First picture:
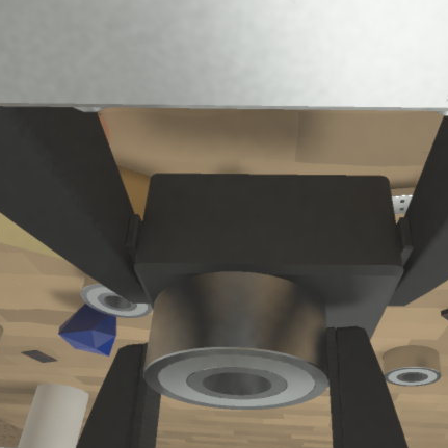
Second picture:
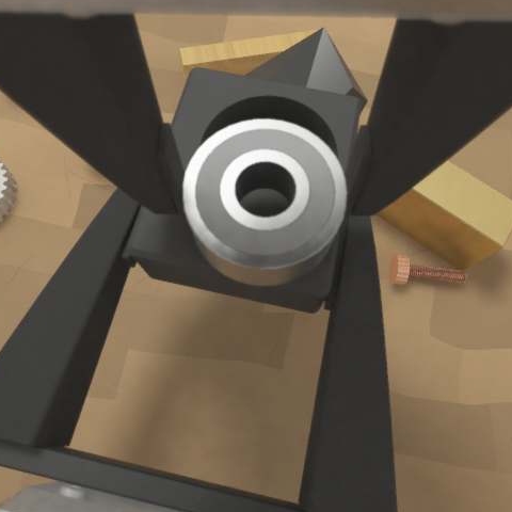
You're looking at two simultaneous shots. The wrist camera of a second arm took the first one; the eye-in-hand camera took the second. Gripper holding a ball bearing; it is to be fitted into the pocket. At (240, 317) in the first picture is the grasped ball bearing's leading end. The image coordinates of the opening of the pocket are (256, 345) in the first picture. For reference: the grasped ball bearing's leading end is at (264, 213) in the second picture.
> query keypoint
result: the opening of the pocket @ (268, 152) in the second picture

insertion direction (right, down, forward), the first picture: [0.01, -0.87, 0.49]
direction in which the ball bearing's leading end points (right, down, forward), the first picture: [0.02, -0.87, 0.49]
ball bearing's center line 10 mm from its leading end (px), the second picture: (264, 200)
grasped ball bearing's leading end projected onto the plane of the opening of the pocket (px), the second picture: (264, 215)
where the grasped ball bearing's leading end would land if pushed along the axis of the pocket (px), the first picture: (241, 312)
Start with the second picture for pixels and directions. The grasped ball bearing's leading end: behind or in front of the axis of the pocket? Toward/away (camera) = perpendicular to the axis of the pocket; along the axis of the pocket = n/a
in front
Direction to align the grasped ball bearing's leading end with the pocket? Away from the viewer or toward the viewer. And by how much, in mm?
away, 21.4 mm
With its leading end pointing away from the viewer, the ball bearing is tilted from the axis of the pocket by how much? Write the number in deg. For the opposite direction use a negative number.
0
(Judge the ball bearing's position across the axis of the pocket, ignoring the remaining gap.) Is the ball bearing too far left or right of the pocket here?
left
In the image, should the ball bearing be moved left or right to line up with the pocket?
Right
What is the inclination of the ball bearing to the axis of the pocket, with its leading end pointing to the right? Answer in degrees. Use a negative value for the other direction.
-1
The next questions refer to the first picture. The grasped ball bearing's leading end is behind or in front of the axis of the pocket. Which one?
in front
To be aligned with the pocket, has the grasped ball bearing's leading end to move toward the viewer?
no
